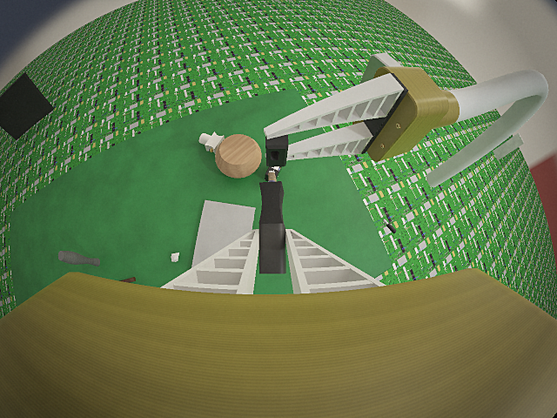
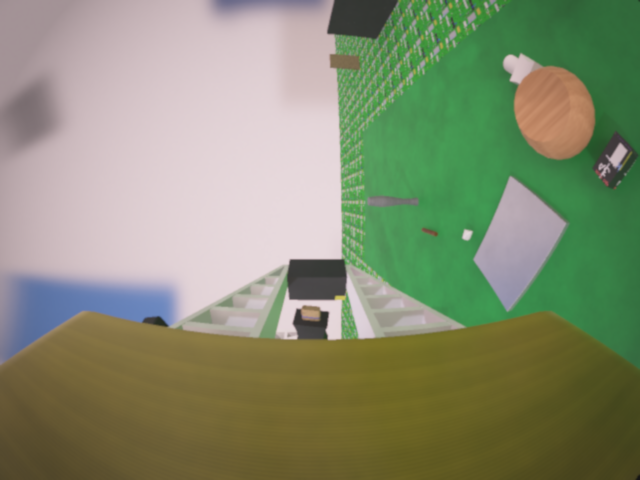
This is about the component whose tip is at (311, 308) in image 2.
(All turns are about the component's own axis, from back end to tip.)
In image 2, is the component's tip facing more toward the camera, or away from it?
toward
